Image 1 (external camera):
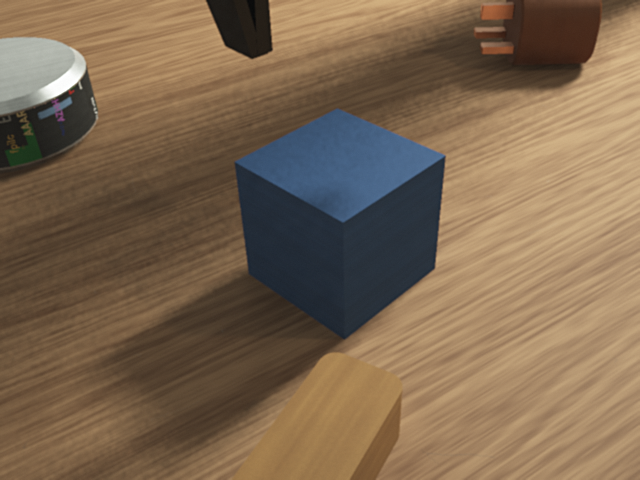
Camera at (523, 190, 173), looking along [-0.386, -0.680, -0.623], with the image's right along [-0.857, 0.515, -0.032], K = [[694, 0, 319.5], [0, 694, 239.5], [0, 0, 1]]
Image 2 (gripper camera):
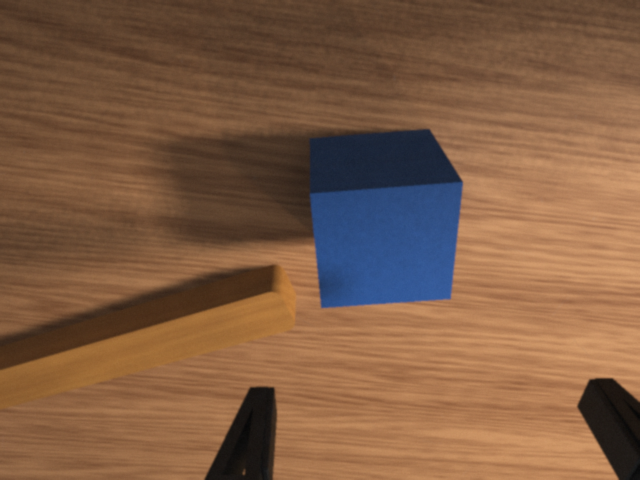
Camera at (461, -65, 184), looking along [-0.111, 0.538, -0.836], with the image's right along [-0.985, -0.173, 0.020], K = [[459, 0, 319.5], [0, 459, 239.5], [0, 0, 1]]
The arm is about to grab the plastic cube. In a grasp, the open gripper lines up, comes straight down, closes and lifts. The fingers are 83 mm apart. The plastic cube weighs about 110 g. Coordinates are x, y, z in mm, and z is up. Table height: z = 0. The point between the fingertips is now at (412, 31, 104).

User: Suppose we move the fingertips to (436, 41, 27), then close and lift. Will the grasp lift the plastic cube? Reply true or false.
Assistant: false

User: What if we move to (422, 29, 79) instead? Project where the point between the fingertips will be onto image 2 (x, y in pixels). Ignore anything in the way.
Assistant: (382, 320)

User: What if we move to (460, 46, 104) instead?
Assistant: (245, 414)
